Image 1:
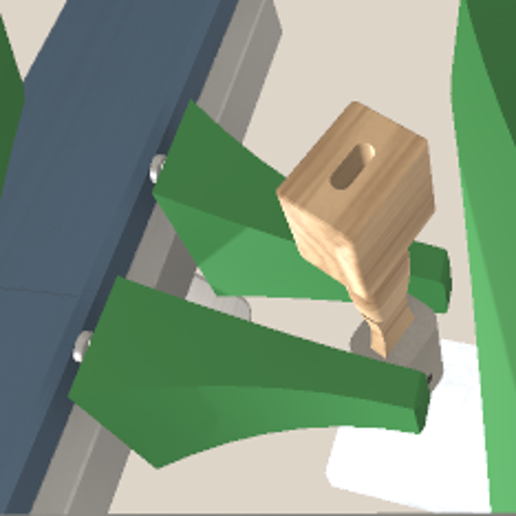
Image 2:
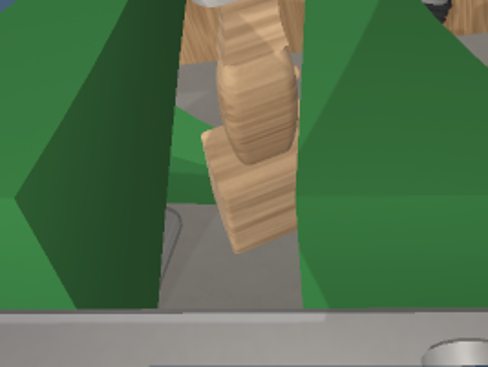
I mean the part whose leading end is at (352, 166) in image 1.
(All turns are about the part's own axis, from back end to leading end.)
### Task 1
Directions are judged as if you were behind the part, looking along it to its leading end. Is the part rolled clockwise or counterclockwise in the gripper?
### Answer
counterclockwise
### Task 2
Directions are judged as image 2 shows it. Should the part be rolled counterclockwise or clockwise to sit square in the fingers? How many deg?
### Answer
clockwise, 22.9 deg
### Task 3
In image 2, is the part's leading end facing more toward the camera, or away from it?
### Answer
away
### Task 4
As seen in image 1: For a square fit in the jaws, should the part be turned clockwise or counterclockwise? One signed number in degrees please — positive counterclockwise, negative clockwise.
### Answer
22.9
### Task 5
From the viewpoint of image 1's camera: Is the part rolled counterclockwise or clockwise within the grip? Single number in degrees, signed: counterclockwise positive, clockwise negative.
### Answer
-22.9
